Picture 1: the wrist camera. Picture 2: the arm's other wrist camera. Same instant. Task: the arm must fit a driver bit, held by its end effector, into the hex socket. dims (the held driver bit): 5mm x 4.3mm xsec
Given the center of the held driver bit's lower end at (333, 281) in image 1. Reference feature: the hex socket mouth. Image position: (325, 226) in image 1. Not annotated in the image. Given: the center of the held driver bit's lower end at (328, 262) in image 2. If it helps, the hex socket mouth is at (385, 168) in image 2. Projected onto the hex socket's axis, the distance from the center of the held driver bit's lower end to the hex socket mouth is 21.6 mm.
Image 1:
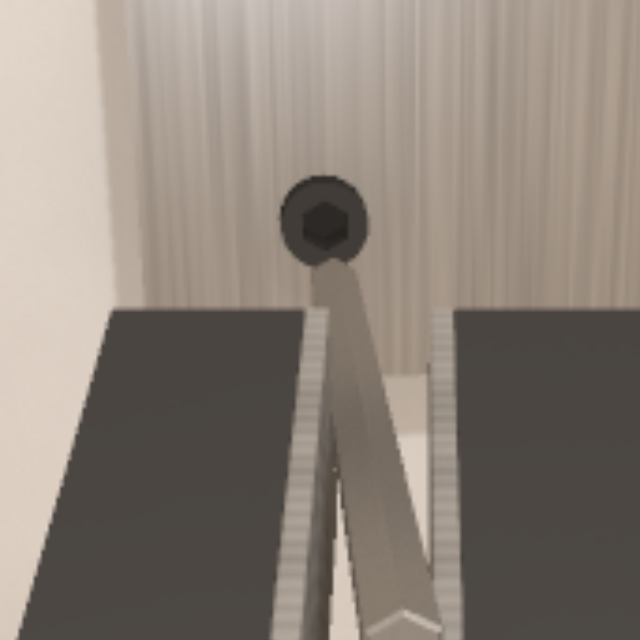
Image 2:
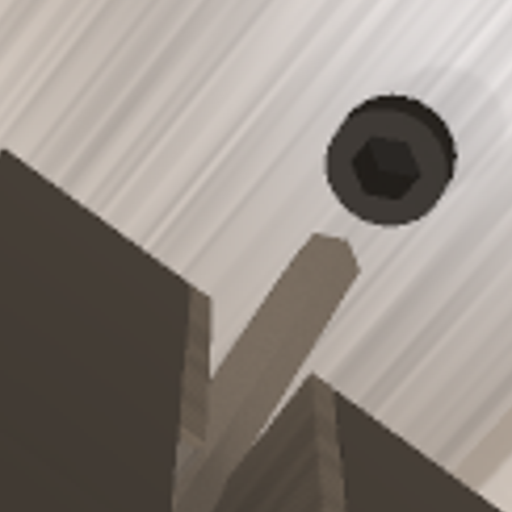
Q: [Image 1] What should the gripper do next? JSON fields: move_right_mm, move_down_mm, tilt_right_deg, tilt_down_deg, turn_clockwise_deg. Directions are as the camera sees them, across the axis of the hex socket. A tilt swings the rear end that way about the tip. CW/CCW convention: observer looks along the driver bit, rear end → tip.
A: {"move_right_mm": 0.2, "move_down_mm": -0.2, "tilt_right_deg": 0, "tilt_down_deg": 0, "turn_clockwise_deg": 0}

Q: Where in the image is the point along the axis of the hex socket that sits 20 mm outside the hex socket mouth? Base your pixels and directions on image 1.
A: (334, 274)

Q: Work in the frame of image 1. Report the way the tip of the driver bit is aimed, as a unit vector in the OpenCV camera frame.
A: [-0.10, -0.36, 0.93]

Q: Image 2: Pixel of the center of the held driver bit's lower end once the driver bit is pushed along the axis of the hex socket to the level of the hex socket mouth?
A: (389, 167)

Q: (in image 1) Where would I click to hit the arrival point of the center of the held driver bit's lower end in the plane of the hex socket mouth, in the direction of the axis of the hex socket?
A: (323, 228)

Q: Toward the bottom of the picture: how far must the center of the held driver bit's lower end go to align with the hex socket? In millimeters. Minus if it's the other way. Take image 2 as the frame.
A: 0

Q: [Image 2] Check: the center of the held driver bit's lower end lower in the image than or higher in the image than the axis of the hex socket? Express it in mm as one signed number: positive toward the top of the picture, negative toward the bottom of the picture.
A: 0
